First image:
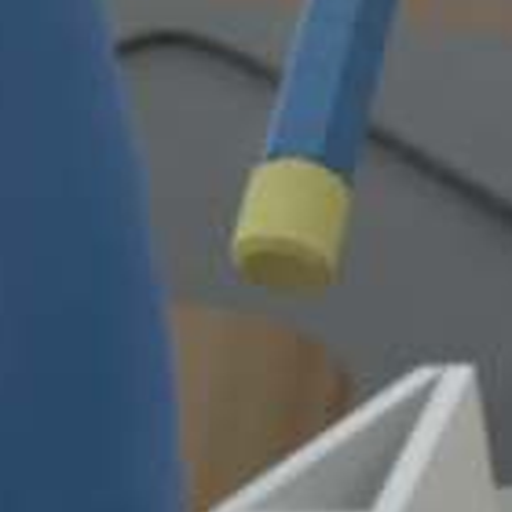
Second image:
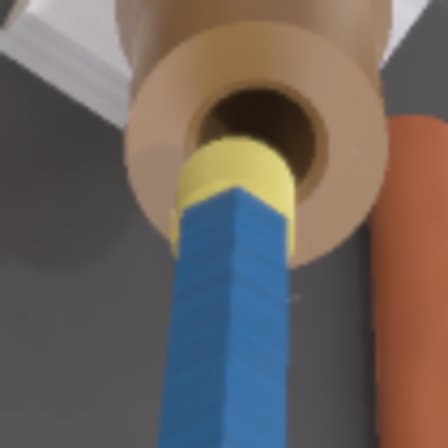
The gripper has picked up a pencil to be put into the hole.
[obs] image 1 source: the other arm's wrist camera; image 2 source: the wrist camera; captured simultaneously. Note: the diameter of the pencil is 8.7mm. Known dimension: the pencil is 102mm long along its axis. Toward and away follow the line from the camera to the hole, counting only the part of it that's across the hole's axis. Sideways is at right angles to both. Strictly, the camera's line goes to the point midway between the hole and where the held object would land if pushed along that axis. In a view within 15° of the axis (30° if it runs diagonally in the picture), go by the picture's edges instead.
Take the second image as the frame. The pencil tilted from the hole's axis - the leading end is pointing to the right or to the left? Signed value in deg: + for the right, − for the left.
1

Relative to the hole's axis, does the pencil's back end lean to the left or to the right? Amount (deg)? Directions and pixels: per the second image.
left, 1°

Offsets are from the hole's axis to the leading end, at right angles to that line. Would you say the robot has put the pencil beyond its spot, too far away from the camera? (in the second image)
No

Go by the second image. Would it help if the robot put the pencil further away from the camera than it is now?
Yes

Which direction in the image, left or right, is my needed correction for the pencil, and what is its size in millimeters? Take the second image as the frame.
Right, 2 mm

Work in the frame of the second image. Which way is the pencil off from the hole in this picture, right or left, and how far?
Left, 2 mm
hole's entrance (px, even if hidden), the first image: [234, 368]
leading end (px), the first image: [279, 272]
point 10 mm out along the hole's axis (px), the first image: [258, 273]
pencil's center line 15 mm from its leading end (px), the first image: [314, 139]
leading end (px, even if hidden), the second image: [235, 190]
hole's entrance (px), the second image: [256, 149]
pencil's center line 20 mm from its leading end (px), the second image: [229, 298]
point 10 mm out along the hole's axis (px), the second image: [257, 197]
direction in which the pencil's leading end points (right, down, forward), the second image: [0.03, -0.52, 0.85]
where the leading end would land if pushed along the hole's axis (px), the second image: [235, 140]
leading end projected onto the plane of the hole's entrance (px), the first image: [255, 372]
